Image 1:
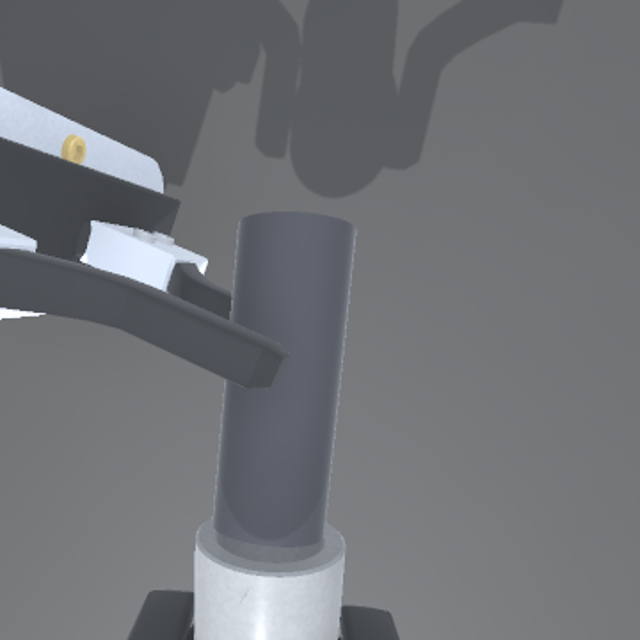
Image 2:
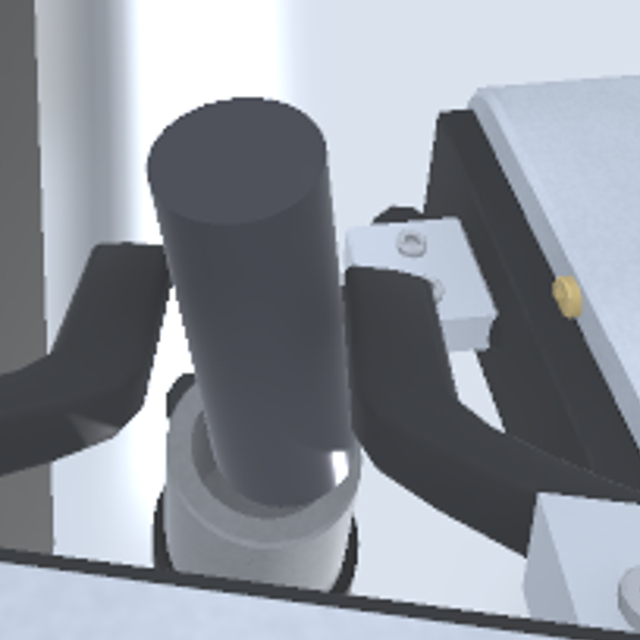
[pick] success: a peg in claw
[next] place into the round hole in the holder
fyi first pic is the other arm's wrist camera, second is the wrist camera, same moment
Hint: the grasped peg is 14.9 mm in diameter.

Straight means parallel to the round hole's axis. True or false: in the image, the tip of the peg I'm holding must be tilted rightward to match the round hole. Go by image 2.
False

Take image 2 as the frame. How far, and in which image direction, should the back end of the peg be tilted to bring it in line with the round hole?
10° to the right

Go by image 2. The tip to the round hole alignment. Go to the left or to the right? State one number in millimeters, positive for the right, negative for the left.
-2.0

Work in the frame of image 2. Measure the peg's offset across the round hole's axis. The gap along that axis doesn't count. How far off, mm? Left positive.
-2.0 mm
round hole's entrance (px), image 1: (269, 535)
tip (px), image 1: (267, 528)
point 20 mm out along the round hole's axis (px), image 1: (276, 392)
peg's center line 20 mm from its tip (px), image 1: (282, 377)
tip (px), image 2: (283, 435)
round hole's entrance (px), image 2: (263, 445)
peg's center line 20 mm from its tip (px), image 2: (261, 307)
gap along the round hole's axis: 2.0 mm
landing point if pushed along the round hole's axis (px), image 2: (282, 446)
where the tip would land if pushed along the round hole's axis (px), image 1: (267, 542)

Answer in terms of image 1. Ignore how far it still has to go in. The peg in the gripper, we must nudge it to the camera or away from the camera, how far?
Away from the camera, 2.0 mm.

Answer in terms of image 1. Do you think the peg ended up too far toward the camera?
Yes
